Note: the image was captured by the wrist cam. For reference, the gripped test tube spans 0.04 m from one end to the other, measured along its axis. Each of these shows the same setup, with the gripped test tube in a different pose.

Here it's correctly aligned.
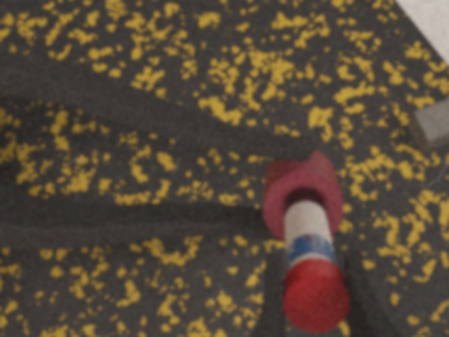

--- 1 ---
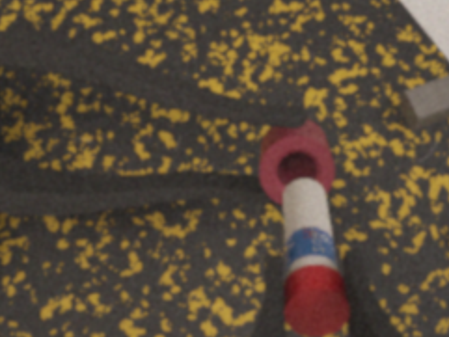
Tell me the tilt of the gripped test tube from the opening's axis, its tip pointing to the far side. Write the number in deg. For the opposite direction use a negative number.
-13
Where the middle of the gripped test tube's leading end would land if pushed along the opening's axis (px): [300, 168]

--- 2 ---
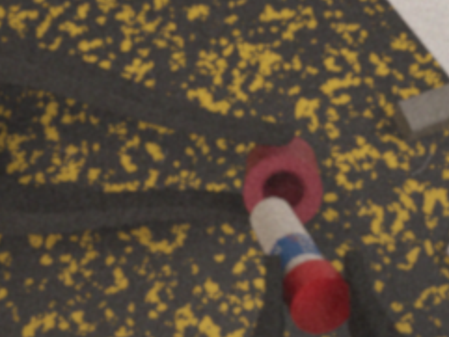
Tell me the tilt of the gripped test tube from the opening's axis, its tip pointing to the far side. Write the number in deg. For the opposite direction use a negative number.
-3
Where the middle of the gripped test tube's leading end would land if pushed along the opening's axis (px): [270, 198]

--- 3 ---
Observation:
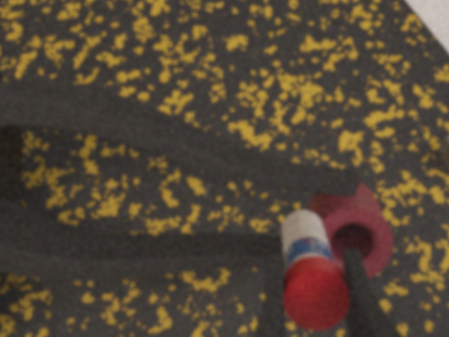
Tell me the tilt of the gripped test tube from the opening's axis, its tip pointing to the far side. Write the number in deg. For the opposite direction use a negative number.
4
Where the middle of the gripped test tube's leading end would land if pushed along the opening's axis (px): [301, 224]

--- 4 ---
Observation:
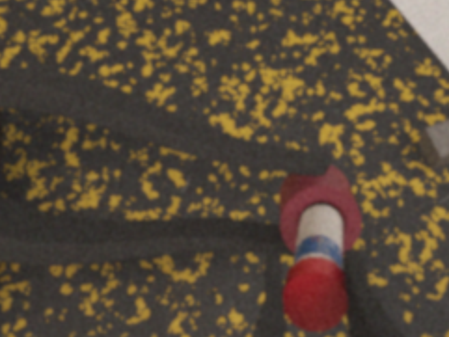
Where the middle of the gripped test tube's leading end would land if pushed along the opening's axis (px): [319, 217]
